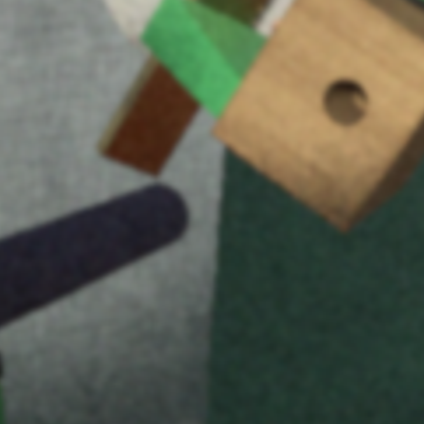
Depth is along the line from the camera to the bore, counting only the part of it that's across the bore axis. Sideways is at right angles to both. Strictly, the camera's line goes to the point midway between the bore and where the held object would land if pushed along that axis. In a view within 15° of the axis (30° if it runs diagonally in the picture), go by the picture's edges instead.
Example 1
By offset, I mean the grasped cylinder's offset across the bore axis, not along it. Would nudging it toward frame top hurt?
No
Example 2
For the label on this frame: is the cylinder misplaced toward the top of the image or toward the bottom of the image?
Bottom
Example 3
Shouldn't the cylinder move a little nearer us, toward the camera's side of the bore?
Yes
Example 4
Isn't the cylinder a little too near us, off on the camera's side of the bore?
No
